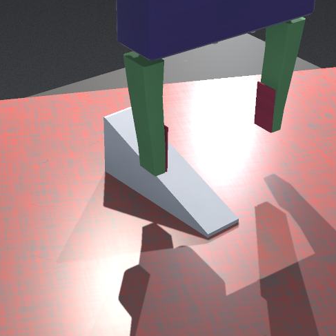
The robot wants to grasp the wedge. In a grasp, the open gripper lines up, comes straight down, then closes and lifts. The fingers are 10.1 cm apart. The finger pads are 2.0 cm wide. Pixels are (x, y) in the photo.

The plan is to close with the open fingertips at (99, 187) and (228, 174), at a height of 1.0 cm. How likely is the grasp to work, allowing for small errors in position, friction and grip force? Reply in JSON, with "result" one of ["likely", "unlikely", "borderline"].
{"result": "likely"}
